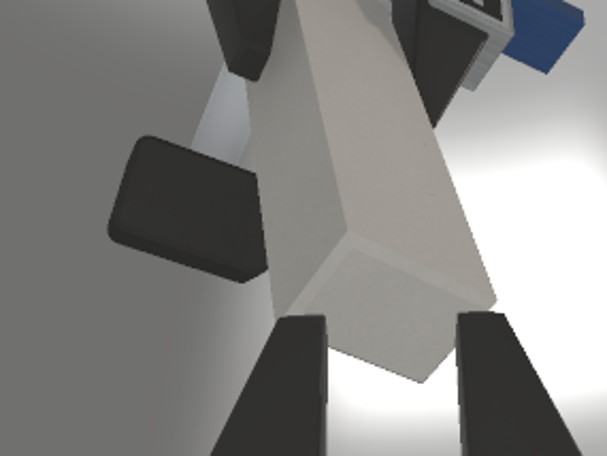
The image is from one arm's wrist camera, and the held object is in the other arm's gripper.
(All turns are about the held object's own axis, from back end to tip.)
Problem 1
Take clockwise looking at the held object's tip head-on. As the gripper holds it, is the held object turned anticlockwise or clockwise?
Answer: Clockwise
